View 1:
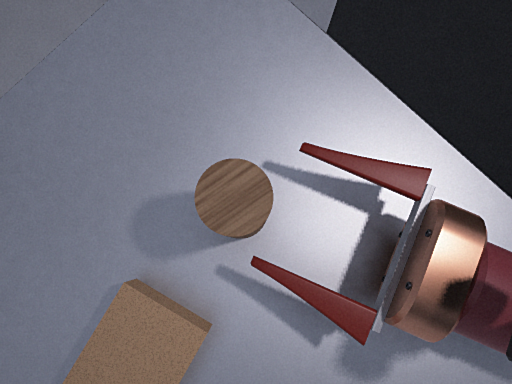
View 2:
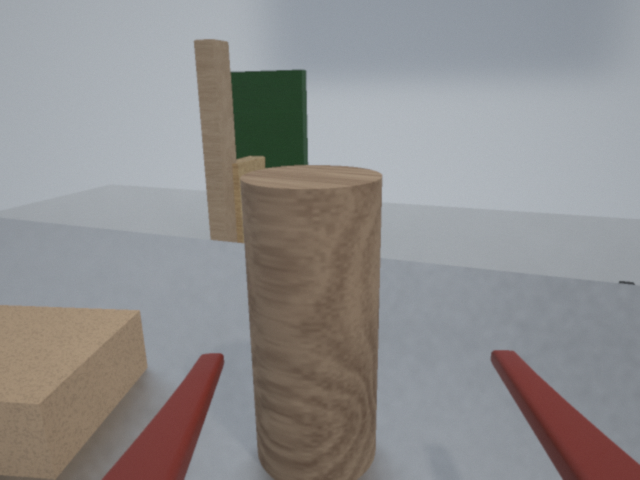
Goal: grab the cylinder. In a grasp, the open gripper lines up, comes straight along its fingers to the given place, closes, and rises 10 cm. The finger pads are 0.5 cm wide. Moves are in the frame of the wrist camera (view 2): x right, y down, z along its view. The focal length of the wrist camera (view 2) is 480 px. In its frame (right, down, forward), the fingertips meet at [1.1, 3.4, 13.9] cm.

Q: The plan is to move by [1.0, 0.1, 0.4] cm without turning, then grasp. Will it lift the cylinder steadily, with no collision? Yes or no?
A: No

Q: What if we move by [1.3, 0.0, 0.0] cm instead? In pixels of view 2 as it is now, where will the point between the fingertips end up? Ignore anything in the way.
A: [400, 357]

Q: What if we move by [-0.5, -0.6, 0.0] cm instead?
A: [341, 336]

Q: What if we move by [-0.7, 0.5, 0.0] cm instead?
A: [334, 375]

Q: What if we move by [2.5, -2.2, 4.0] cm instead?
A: [415, 271]

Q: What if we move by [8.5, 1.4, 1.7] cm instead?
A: [614, 389]
